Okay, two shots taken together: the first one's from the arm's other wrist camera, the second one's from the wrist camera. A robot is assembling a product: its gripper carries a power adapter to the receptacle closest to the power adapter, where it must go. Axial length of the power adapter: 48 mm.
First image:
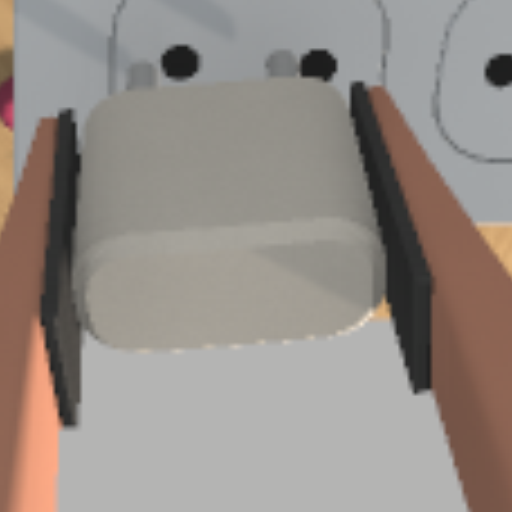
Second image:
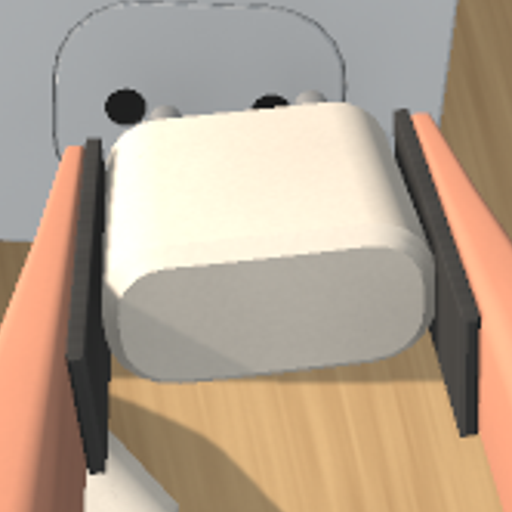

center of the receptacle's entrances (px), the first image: [249, 65]
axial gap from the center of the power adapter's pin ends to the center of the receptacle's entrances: 0.5 mm
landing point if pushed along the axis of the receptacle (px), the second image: [237, 109]
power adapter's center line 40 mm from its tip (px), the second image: [265, 273]
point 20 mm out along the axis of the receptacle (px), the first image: [263, 139]
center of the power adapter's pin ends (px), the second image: [238, 111]

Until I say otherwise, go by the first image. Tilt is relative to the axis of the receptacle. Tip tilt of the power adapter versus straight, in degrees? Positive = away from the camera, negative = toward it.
-3°

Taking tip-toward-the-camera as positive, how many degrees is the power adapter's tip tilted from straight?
3 degrees

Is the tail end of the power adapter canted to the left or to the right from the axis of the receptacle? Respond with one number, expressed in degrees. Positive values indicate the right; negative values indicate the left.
-1
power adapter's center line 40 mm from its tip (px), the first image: [227, 252]

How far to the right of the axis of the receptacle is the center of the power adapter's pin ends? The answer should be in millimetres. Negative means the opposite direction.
-5.1

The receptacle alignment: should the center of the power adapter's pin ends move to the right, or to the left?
right
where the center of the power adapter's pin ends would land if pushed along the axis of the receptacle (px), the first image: [212, 66]

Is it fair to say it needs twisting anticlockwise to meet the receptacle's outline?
No

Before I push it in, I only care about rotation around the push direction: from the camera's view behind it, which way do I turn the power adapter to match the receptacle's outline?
Clockwise
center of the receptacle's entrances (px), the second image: [198, 110]
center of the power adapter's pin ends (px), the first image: [212, 67]

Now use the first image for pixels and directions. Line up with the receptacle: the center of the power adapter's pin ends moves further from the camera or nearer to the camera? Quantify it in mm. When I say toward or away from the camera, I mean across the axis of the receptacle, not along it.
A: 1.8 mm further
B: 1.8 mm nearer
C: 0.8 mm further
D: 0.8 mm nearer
C

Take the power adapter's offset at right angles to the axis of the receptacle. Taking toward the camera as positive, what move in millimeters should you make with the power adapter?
-0.8 mm

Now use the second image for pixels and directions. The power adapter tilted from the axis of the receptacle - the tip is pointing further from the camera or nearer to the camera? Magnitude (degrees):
further, 3°

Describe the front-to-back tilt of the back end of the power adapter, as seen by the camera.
Leaning toward the camera
